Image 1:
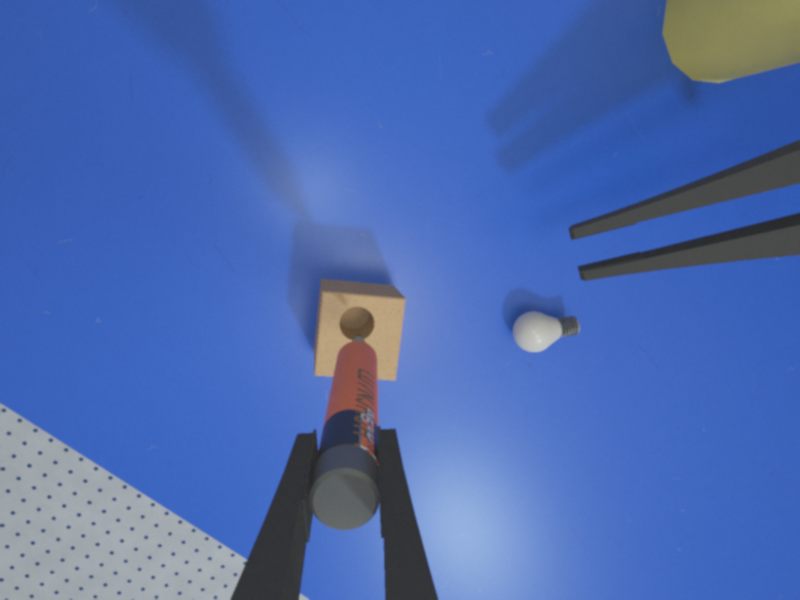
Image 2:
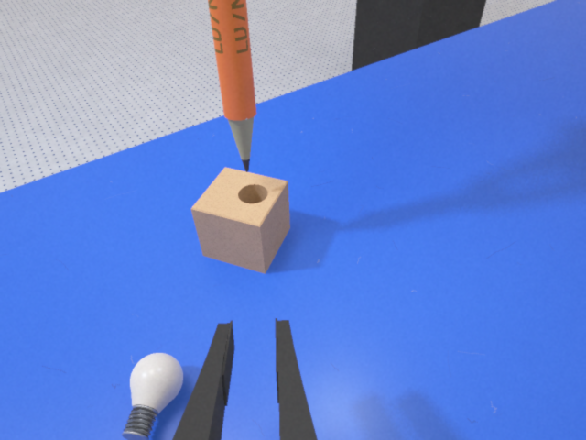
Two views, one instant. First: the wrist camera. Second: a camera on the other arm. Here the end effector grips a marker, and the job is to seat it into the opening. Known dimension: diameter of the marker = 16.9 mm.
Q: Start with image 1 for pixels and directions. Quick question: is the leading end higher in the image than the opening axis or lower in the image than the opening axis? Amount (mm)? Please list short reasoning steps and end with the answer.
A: Leading end at [359, 336], opening at [357, 323]
Gap along the axis ≈ 16.1 mm
Pushed straight in, it lands at [356, 328]
Its miss has a component of 4.1 px toward the bottom of the picture
Scale that way ≈ 1.92 px/mm
Offset = 4.1 / 1.92 = 2.1 mm
Final answer: 2.1 mm lower
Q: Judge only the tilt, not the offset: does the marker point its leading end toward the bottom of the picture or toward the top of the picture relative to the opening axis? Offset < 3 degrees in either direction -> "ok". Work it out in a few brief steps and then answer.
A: Leading end at [359, 336]
50 mm back along its center line: [355, 373]
If it were straight, that would be at [370, 368]
The difference has a component of 5.0 px toward the bottom of the picture
At about 2.46 px/mm, that's 5.0 / 2.46 = 2.0 mm
Its back end leans asin(2.0 / 50) = 2° that way, so its leading end points toward the top of the picture
Final answer: ok
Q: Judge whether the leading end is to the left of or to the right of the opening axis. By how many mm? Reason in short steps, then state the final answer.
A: Leading end at [359, 336], opening at [357, 323]
Gap along the axis ≈ 16.1 mm
Pushed straight in, it lands at [356, 328]
Its miss has a component of 0.7 px to the left
Scale that way ≈ 1.98 px/mm
Offset = 0.7 / 1.98 = 0.4 mm
Final answer: 0.4 mm left
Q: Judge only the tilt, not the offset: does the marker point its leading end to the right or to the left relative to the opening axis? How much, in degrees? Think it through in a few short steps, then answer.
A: Leading end at [359, 336]
50 mm back along its center line: [355, 373]
If it were straight, that would be at [370, 368]
The difference has a component of 14.4 px to the left
At about 2.56 px/mm, that's 14.4 / 2.56 = 5.6 mm
Its back end leans asin(5.6 / 50) = 6° that way, so its leading end points to the right
Final answer: 6 degrees right
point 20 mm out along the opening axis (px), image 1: [360, 333]
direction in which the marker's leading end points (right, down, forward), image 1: [-0.05, -0.23, 0.97]
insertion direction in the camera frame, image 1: [-0.16, -0.19, 0.97]
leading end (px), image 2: [247, 171]
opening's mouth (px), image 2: [253, 193]
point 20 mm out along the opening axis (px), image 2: [249, 166]
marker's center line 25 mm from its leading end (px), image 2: [242, 130]
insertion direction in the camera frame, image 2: [0.02, 0.72, 0.70]
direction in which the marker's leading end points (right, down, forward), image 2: [0.03, 0.80, 0.61]
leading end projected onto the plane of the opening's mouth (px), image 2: [249, 193]
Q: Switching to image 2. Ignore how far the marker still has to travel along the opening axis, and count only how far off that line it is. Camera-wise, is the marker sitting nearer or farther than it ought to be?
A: farther
